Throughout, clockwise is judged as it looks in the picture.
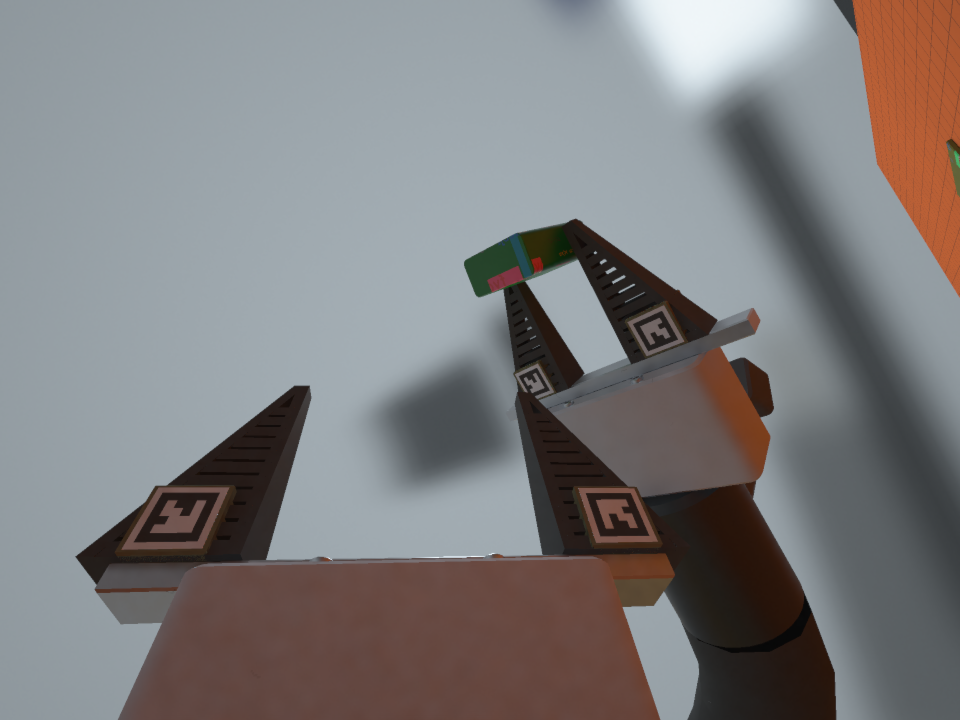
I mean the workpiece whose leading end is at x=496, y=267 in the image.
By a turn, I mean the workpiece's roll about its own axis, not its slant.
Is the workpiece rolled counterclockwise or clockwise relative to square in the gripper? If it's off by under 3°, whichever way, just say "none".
clockwise
